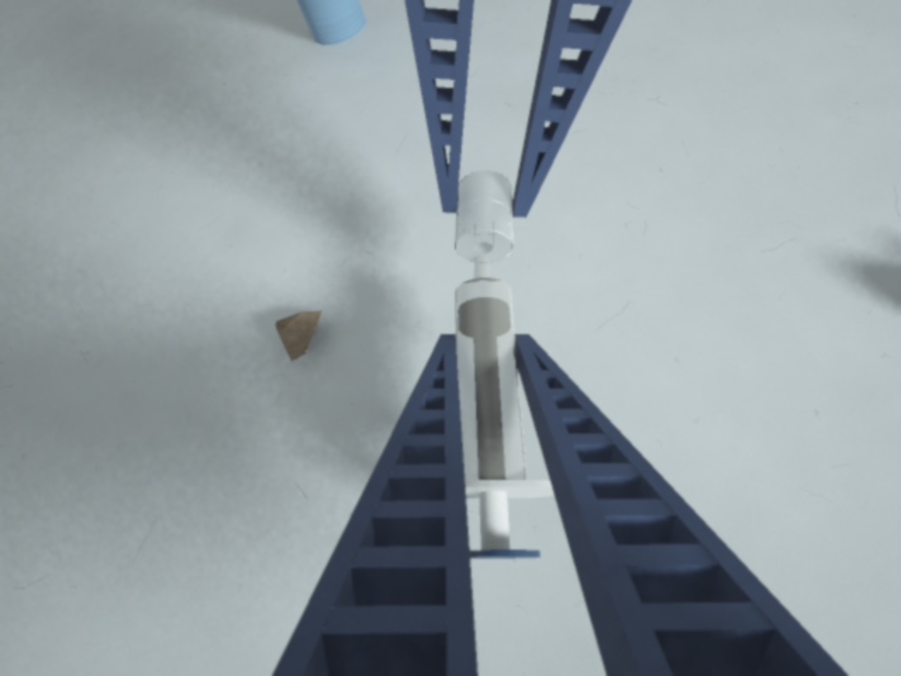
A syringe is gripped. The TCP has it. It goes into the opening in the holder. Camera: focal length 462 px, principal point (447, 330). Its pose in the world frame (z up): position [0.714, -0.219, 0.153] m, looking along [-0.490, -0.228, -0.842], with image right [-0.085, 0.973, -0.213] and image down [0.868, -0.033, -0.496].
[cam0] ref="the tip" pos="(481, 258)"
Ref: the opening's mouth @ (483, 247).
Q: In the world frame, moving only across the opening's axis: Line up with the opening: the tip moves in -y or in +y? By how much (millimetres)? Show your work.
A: Move right ≈ 0.8 mm, along [-0.04, 0.99, -0.16]
Move away from the camera ≈ -5.8 mm, along [-0.08, -0.16, -0.98]
y: 0.8 × 0.99 + -5.8 × -0.16 = 1.7 mm
Answer: +y, 1.7 mm

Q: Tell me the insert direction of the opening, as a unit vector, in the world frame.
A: [-1.00, -0.02, 0.09]

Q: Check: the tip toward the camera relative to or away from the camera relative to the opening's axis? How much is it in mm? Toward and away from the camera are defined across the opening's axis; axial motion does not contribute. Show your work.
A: Tip at (481, 258), opening at (483, 247)
Gap along the axis ≈ 0.3 mm
Pushed straight in, it lands at (481, 258)
Its miss has a component of 10.2 px away from the camera
Scale that way ≈ 1.76 px/mm
Offset = 10.2 / 1.76 = 5.8 mm
Answer: away, 5.8 mm

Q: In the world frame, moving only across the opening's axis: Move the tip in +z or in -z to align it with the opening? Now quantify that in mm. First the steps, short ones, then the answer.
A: Move right ≈ 0.8 mm, along [-0.04, 0.99, -0.16]
Move away from the camera ≈ -5.8 mm, along [-0.08, -0.16, -0.98]
z: 0.8 × -0.16 + -5.8 × -0.98 = 5.6 mm
Answer: +z, 5.6 mm

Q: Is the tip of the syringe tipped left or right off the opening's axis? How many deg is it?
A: left, 3°

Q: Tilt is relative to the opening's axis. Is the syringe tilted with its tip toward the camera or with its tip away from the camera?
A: It's tilted 3° with its tip away from the camera.

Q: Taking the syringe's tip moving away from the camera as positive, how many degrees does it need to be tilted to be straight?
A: -3°

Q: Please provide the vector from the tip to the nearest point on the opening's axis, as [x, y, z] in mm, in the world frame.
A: [0.5, 1.7, 5.6]
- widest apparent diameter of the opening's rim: 19 px
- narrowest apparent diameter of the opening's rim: 11 px
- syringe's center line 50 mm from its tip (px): (488, 404)
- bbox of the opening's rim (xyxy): [474, 242, 493, 253]
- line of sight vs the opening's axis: 55°
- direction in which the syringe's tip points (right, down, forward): [-0.01, -0.89, 0.46]
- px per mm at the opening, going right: 3.1
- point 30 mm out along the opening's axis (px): (482, 333)
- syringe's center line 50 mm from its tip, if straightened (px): (478, 406)
